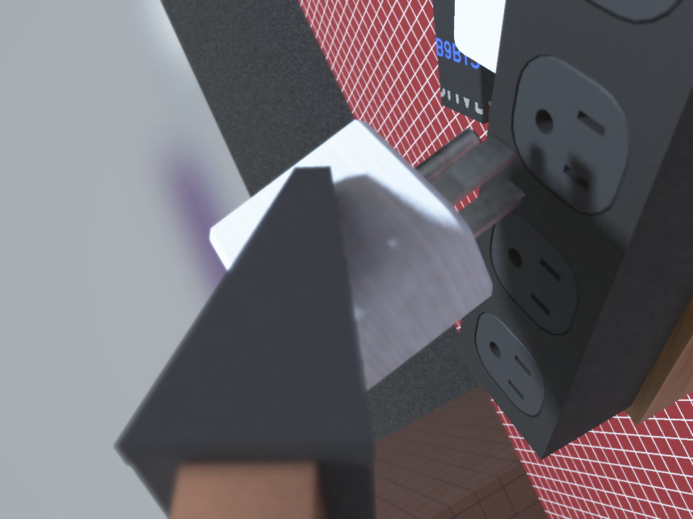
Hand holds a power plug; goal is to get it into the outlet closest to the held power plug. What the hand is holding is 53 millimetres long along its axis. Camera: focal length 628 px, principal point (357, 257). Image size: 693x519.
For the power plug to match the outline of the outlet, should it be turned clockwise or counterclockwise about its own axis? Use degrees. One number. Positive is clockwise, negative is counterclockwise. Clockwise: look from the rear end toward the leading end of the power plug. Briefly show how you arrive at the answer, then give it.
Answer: Across its leading end, its midline runs from (468, 130) to (522, 175)
Matched to the outlet, that would run from (468, 130) to (522, 175)
So it's rolled about 0°
So: 0
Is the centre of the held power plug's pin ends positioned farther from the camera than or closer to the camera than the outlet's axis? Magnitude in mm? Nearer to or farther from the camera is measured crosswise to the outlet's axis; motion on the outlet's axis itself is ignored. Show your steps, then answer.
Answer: Leading end at (494, 152), outlet at (564, 137)
Gap along the axis ≈ 13.5 mm
Pushed straight in, it lands at (549, 129)
Its miss has a component of 10.8 px farther from the camera
Scale that way ≈ 3.35 px/mm
Offset = 10.8 / 3.35 = 3.2 mm
So: farther, 3.2 mm
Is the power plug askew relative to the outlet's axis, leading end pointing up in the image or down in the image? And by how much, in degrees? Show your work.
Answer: Leading end at (494, 152)
30 mm back along its center line: (369, 247)
If it were straight, that would be at (356, 208)
The difference has a component of 42.2 px down in the image
At about 5.48 px/mm, that's 42.2 / 5.48 = 7.7 mm
Its rear end leans asin(7.7 / 30) = 15° that way, so its leading end points up in the image
So: up, 15°
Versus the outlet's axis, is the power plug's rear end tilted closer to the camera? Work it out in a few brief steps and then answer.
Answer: If it were straight, the power plug would be seen about 58° from end-on
It's seen about 73° from end-on
Its rear end leans 73 - 58 = 15° farther from the camera, so its leading end points closer to the camera
So: no
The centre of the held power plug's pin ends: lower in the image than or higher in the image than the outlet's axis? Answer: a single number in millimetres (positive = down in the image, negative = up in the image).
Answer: -2.4
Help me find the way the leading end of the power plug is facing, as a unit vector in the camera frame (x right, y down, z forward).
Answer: [0.79, -0.61, 0.03]
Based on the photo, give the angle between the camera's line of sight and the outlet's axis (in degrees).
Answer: 52°
